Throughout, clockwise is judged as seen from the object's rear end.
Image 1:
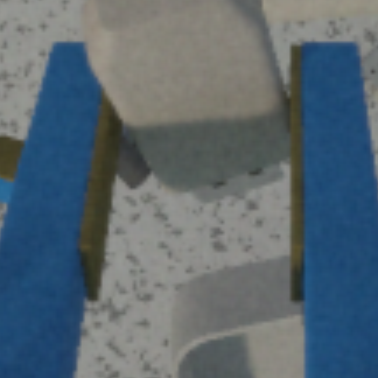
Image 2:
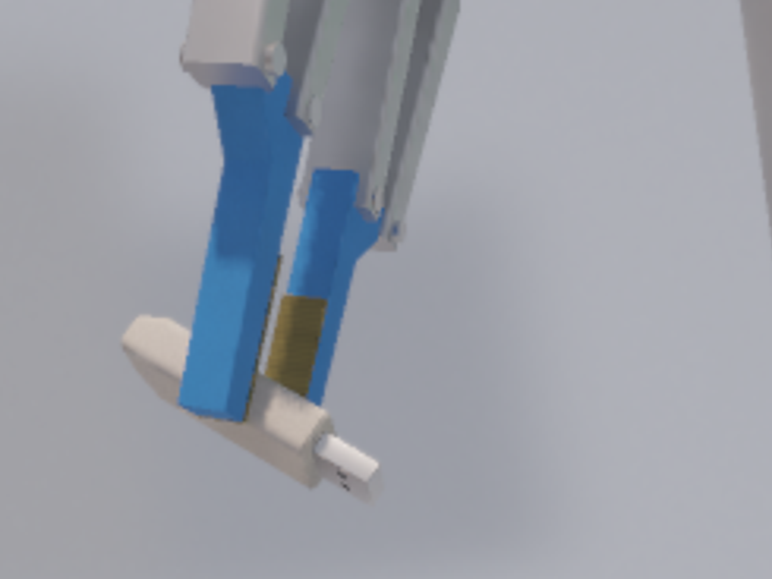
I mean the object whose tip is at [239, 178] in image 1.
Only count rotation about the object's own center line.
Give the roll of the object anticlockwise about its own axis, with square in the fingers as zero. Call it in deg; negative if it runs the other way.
16
